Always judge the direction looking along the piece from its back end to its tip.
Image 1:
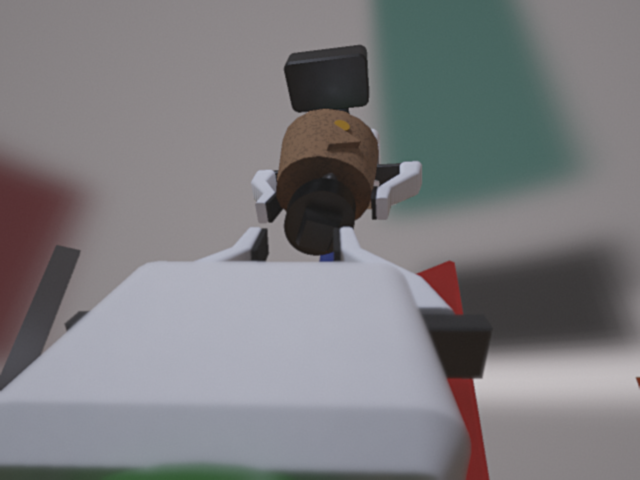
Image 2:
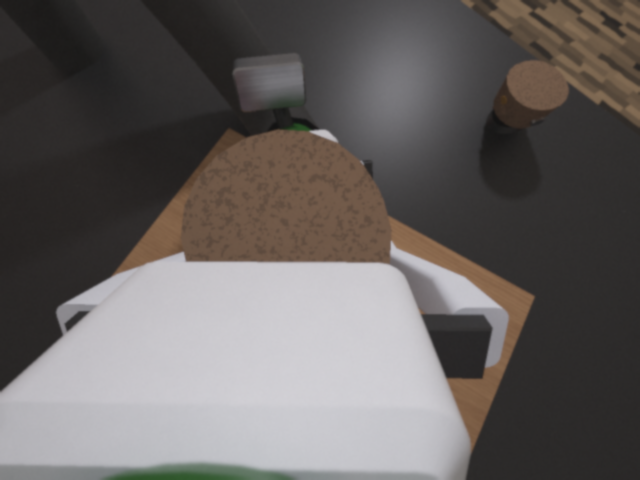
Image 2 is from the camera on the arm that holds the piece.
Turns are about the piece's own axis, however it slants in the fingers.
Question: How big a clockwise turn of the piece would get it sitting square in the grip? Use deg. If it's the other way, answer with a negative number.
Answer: +23
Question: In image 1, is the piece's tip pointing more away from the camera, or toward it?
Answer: toward
